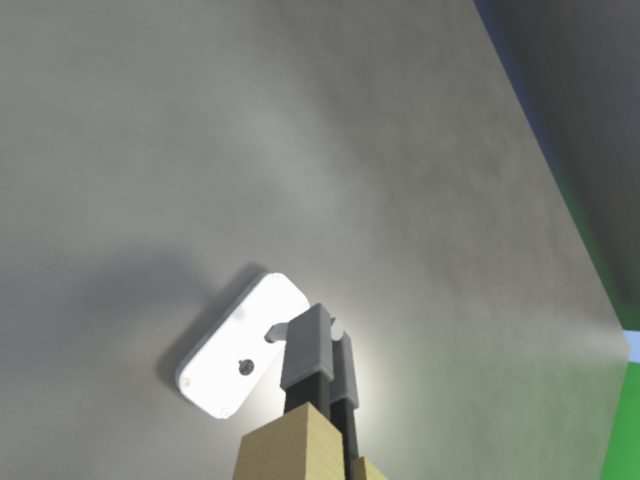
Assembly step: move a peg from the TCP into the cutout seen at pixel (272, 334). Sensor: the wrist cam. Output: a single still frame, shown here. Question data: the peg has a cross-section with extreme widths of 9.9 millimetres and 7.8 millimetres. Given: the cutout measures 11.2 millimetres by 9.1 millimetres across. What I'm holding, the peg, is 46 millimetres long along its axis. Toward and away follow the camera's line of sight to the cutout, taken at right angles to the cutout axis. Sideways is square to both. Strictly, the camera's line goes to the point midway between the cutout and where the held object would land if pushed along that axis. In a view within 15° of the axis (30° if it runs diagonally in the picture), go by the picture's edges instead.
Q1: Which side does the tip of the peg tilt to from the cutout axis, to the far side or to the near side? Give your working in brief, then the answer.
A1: If it were straight, the peg would be seen about 25° from end-on
It's seen about 35° from end-on
Its back end leans 35 - 25 = 10° to the far side, so its tip points to the near side
=> near side
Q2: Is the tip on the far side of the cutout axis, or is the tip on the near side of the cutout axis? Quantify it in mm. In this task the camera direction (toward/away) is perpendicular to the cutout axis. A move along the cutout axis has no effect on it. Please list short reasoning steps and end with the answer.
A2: Tip at (275, 331), cutout at (272, 334)
Gap along the axis ≈ 20.9 mm
Pushed straight in, it lands at (261, 327)
Its miss has a component of 12.2 px to the near side
Scale that way ≈ 1.53 px/mm
Offset = 12.2 / 1.53 = 8.0 mm
=> 8.0 mm to the near side
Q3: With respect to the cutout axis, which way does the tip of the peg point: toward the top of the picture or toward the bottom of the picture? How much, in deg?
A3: 10° down
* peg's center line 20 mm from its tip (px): (298, 330)
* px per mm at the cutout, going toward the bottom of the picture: 1.7
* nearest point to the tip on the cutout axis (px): (287, 338)
